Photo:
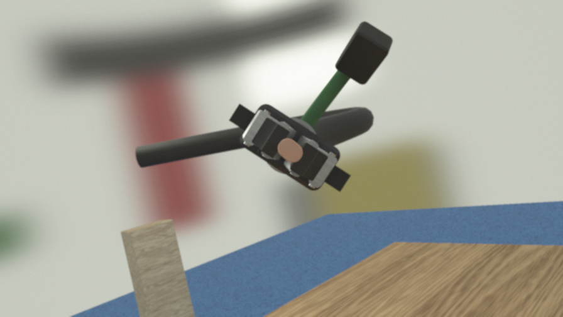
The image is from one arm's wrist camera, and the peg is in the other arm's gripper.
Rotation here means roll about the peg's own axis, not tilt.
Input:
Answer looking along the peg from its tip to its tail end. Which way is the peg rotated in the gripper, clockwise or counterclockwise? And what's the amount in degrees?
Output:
Clockwise, 7 degrees

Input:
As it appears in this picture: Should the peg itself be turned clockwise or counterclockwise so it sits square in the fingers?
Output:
Counterclockwise

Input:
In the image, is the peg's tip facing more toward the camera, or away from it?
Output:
Toward
